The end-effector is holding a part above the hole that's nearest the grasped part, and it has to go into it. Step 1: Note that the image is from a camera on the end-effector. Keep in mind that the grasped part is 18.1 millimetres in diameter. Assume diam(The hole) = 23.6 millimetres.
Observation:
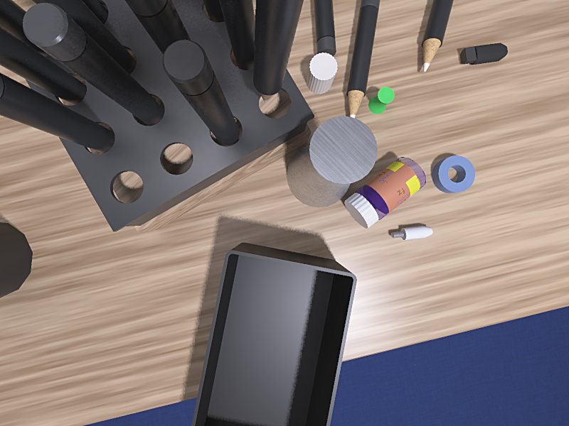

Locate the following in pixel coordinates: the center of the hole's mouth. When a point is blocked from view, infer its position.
[274, 102]
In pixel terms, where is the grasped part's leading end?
[265, 101]
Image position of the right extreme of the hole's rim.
[291, 101]
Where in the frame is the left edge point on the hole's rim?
[258, 103]
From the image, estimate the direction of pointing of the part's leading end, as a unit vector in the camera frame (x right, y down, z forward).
[-0.12, 0.03, 0.99]
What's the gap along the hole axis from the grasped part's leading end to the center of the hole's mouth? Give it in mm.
4 mm
